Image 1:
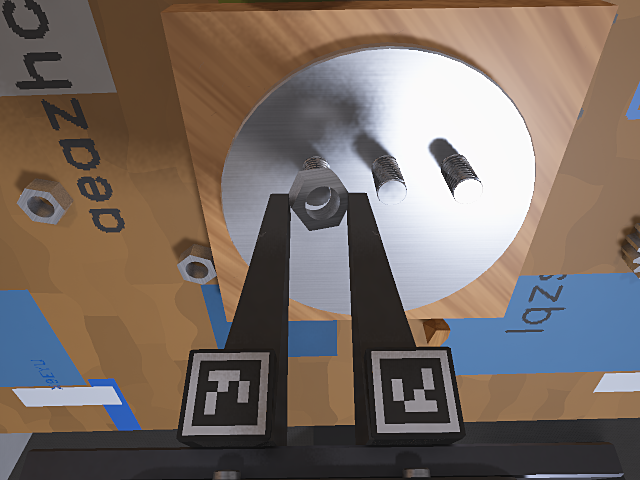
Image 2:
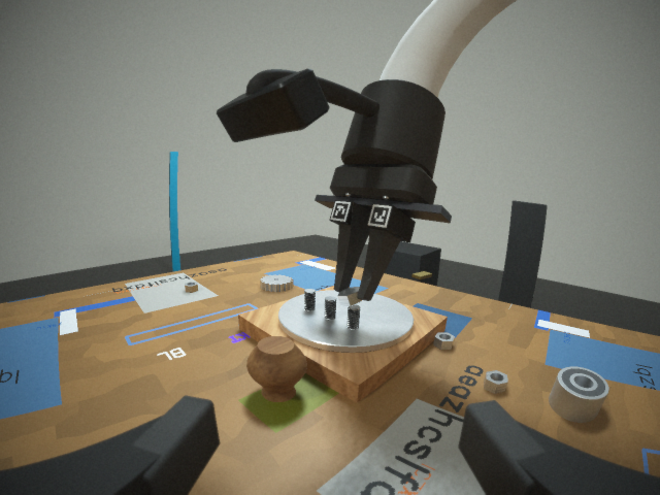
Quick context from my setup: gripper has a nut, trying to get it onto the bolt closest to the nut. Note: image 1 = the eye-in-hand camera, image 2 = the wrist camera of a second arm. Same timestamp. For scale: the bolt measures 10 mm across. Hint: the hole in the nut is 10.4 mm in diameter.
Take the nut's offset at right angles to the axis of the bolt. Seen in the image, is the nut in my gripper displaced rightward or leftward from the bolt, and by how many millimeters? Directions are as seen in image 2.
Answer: Leftward, 1.7 mm
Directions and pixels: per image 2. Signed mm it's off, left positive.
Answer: 1.7 mm
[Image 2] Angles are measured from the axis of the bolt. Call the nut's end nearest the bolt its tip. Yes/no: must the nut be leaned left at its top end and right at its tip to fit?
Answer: no
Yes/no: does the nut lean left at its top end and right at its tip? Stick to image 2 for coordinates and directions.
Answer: yes
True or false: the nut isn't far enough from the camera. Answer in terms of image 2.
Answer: True
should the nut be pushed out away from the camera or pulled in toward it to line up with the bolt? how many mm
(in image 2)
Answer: pushed out away from the camera, 2.7 mm
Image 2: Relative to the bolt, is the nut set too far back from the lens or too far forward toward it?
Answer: Too far forward toward the lens, 2.7 mm.
